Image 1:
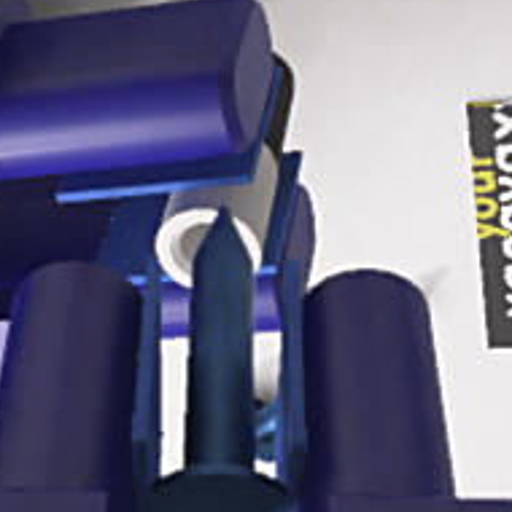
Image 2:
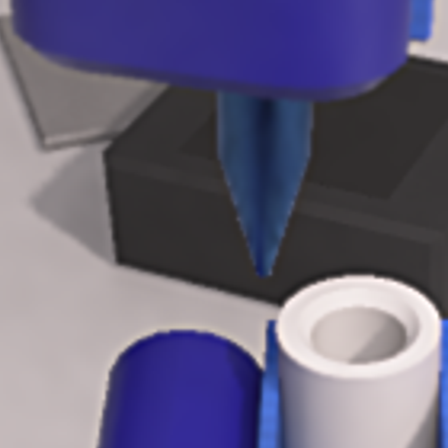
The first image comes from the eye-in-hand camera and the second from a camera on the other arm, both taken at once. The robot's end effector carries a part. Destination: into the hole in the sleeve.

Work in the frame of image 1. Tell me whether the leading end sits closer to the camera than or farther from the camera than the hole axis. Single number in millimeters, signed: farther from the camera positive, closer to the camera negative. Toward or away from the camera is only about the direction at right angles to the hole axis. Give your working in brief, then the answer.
Image 1: leading end at (223, 208), hole at (208, 252)
Image 2: leading end at (263, 273), hole at (358, 325)
Let g be the gap along the axis, d the offset away from image 1's camera, and s the offset to the right in image 1
s ≈ 0.4 mm
In image 1 it looks -4.3 mm out along the axis: 0.64 g + 0.77 d = -4.3
In image 2 it looks 3.3 mm out along the axis: 0.79 g - 0.26 d + 0.56 s = 3.3
Solving: g = 1.6 mm, d = -6.9 mm
=> -6.9
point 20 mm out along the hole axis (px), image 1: (172, 392)
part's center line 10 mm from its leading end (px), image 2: (264, 129)
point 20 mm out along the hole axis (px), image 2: (357, 41)
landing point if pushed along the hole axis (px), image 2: (264, 293)
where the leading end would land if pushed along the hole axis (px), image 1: (226, 198)
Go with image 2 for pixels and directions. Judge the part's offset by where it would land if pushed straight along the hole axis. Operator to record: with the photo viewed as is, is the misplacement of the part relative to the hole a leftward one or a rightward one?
Leftward
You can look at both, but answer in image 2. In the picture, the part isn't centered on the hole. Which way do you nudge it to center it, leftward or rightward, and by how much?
Rightward, 6.0 mm
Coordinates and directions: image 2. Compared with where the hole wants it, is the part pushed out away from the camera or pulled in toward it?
Pushed out
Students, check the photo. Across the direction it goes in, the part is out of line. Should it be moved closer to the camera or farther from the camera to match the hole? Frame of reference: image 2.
Closer
